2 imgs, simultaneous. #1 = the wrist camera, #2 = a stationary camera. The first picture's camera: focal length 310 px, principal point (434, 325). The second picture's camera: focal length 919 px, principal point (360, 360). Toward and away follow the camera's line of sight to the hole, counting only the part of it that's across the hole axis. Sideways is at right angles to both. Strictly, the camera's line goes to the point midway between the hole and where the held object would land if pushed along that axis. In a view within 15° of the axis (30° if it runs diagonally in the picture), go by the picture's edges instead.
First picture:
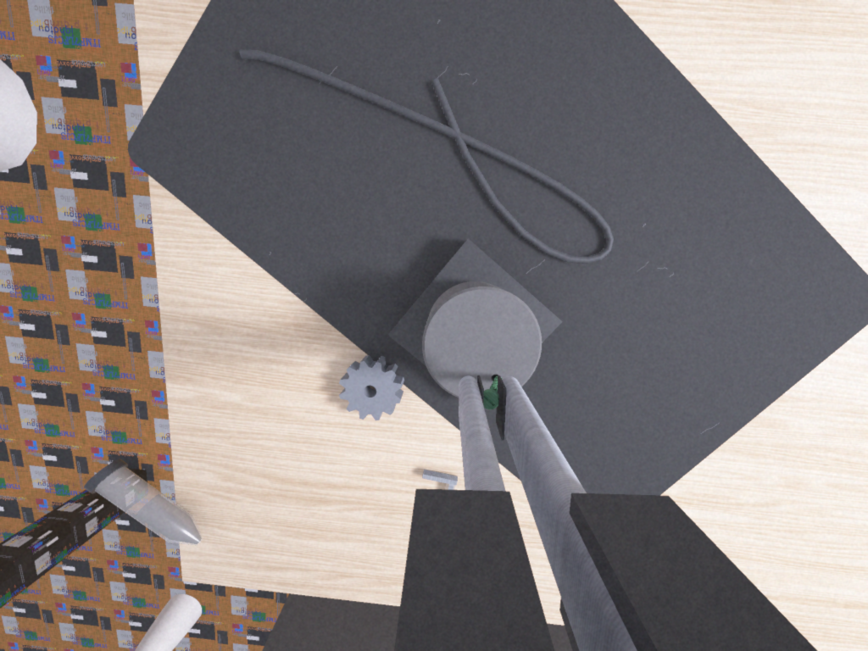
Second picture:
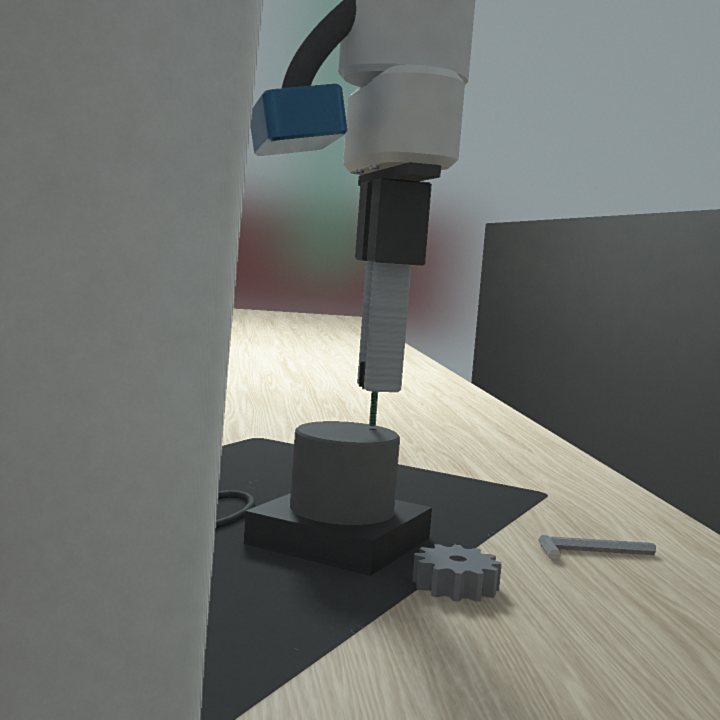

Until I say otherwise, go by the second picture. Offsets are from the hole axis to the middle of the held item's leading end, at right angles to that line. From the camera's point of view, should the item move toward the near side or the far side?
Toward the near side.

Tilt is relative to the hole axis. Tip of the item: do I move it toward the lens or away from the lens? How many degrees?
Toward the lens, 17°

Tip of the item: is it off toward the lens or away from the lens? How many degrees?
Away from the lens, 17°
